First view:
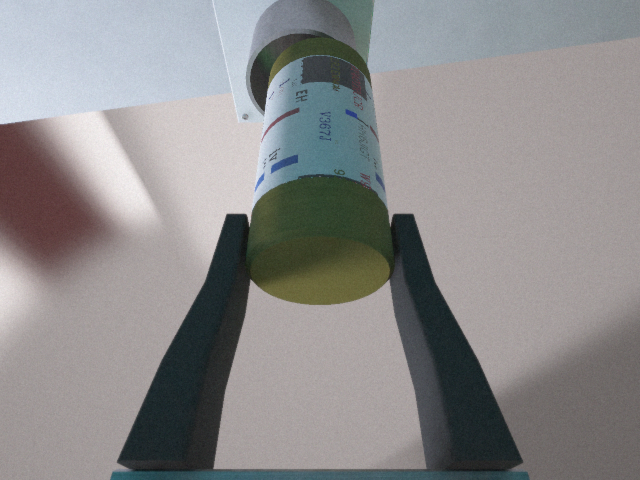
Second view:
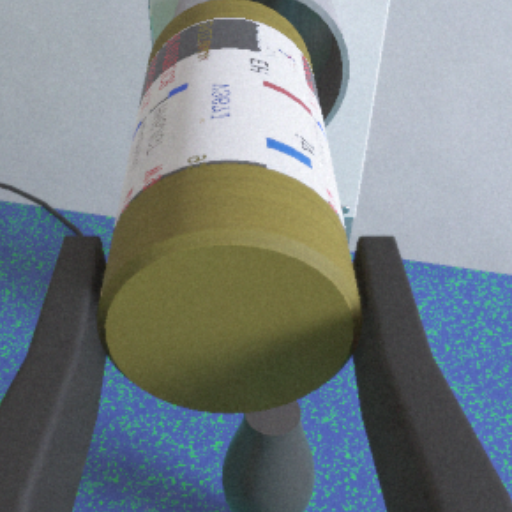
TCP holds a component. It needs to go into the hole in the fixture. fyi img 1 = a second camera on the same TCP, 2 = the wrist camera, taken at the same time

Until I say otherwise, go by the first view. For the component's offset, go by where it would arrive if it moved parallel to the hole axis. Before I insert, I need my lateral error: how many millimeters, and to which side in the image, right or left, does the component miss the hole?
8.9 mm, right
